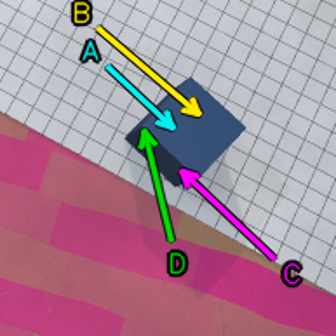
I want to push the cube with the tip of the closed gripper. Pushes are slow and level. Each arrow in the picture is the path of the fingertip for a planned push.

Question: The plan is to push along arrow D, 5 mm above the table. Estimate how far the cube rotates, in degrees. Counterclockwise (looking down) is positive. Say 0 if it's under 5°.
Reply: -38
